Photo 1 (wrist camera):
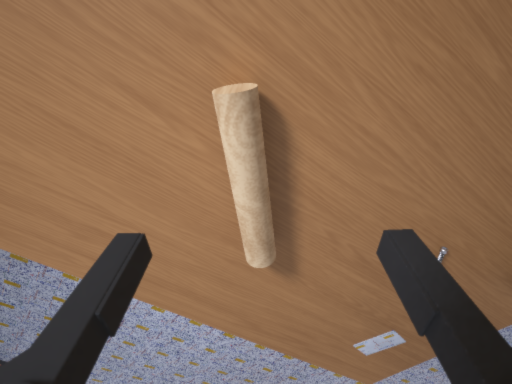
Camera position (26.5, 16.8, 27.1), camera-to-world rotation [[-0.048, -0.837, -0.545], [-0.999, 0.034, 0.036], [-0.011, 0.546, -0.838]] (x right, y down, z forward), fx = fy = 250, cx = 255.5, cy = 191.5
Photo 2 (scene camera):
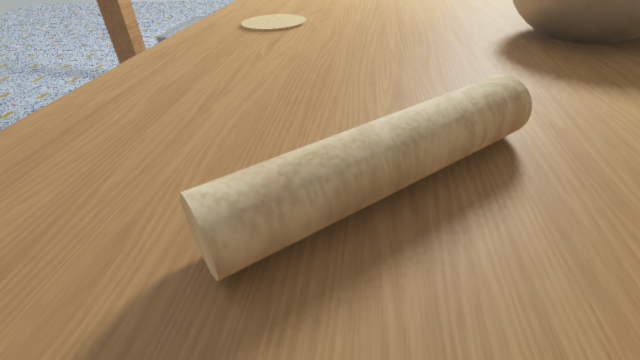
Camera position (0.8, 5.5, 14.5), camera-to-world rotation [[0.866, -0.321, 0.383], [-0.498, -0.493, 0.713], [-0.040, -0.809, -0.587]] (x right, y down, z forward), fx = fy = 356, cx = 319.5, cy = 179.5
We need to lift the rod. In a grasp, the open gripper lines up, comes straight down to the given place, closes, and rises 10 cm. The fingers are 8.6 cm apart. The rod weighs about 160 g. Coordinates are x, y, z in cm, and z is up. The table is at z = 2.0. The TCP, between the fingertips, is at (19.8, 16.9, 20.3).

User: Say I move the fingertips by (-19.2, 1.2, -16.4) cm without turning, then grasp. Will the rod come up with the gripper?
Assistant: No

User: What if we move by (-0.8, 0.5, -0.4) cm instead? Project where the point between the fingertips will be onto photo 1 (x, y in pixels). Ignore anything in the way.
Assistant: (250, 251)

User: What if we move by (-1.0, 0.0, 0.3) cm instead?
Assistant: (264, 268)
